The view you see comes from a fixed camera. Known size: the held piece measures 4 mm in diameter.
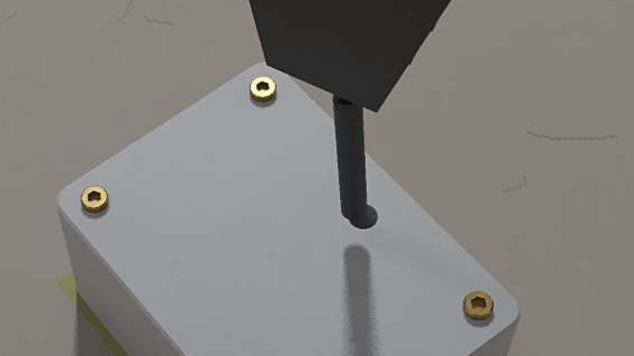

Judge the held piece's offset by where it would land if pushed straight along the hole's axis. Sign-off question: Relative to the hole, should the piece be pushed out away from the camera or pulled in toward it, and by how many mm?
Out away from the camera, 2.0 mm
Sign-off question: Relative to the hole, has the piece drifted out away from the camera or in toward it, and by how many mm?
In toward the camera, 2.0 mm
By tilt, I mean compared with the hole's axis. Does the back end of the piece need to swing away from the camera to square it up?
No
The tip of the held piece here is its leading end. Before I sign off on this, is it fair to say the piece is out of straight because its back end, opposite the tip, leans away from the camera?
Yes
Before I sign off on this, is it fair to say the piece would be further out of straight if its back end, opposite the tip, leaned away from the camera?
Yes
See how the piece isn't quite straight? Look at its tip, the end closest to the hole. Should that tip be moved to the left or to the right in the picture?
Left
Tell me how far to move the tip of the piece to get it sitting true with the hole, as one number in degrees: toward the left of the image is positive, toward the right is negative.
5°
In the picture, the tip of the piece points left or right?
right
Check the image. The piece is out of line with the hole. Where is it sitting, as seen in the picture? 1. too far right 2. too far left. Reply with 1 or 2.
2
